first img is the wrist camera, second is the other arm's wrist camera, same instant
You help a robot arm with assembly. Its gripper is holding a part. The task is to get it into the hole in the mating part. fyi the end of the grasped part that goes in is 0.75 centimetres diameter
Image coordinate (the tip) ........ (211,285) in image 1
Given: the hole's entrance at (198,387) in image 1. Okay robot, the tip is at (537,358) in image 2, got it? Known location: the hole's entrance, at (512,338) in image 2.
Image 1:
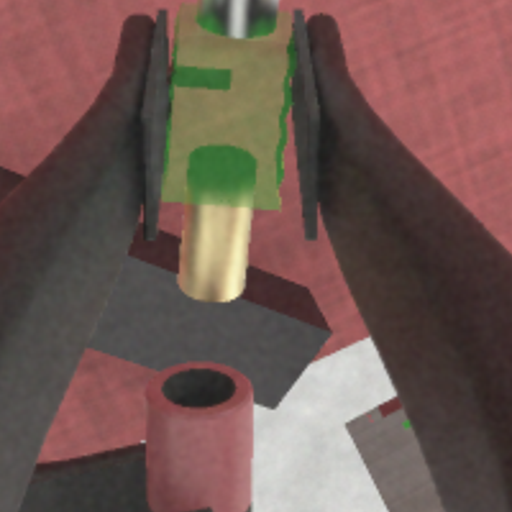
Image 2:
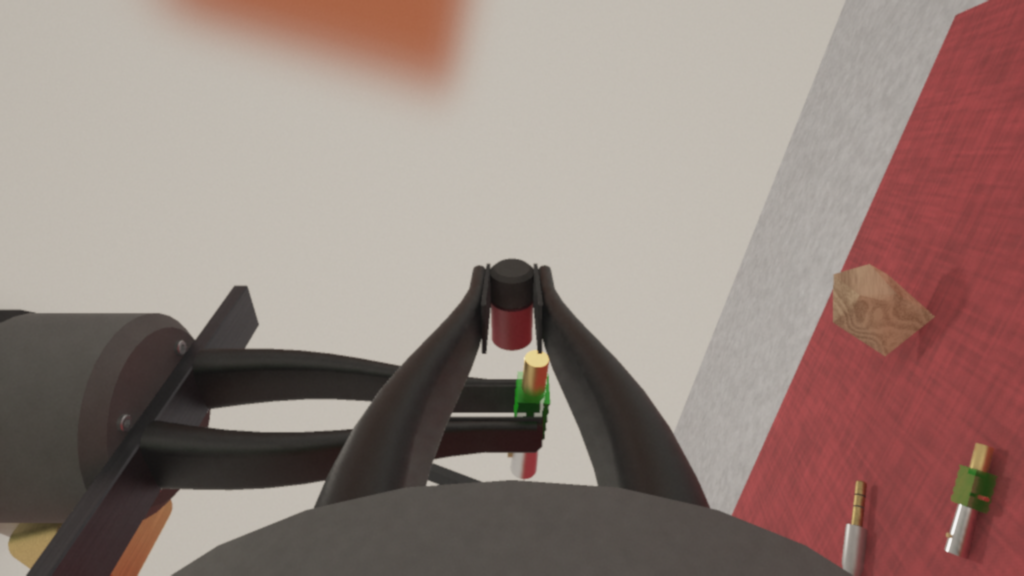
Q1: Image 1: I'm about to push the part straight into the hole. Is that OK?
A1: Not yet. Swing the part's rear end 5° left and 4° farther from the camera, pivoting on its tip. Move the part 1.4 mm left and 7.4 mm closer to the camera. Then push it straight in.
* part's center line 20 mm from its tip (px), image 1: (226,123)
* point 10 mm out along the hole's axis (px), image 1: (198,305)
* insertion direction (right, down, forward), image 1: [-0.01, 0.95, 0.32]
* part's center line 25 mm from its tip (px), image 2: (530,412)
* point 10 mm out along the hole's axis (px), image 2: (512,365)
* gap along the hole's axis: 8.5 mm
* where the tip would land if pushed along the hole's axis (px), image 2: (537,335)
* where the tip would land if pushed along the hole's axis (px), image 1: (211,352)
